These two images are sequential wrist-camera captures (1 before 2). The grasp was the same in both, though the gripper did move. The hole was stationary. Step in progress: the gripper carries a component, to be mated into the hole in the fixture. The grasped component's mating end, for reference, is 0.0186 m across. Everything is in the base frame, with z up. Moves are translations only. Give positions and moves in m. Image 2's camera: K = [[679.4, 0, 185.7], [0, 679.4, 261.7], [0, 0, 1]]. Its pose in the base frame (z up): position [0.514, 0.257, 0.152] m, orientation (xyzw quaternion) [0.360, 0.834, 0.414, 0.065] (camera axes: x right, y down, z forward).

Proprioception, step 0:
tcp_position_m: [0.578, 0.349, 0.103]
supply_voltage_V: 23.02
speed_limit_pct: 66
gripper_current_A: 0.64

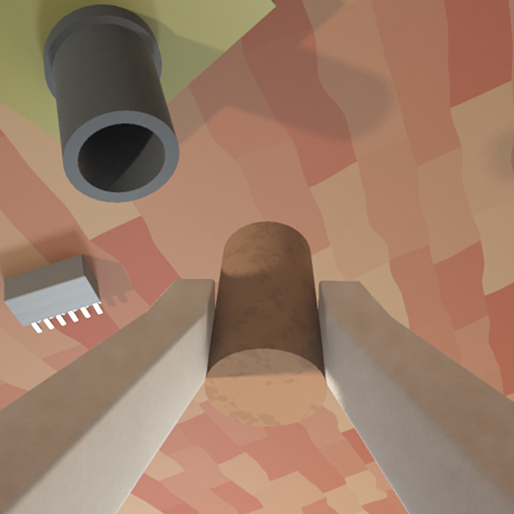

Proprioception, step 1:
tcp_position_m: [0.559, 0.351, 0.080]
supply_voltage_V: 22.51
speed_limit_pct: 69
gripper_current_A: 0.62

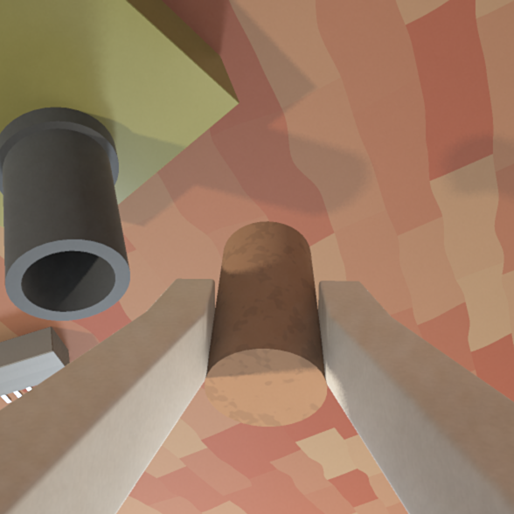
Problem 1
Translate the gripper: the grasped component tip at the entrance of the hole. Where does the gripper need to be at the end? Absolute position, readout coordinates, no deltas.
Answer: [0.592, 0.329, 0.074]
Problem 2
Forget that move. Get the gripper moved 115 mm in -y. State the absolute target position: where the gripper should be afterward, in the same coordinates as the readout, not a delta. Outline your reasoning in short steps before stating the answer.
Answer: Now at [0.559, 0.351, 0.080]
Move by [0.000, -0.115, 0.000]
x: 0.559 + 0.000 = 0.559
y: 0.351 - 0.115 = 0.236
z: 0.080 + 0.000 = 0.080
Final answer: [0.559, 0.236, 0.080]
